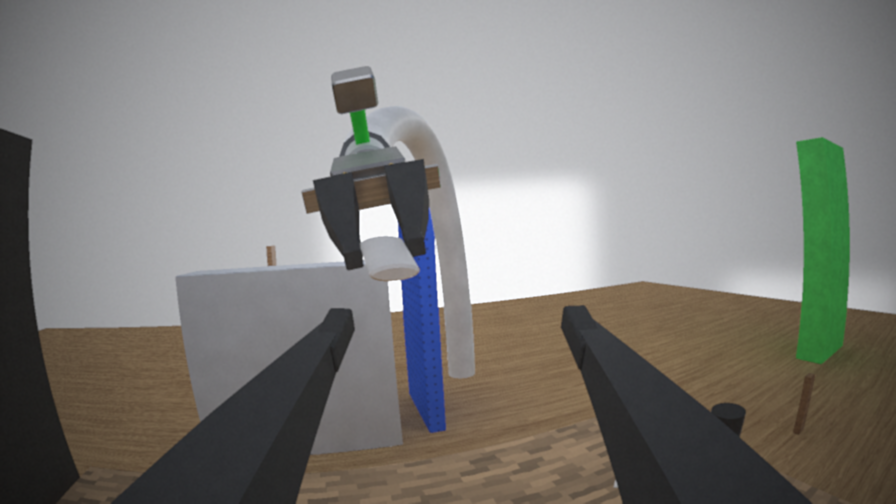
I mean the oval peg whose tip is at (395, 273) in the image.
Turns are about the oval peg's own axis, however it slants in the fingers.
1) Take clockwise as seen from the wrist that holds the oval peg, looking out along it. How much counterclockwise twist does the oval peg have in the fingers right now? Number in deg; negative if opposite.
10
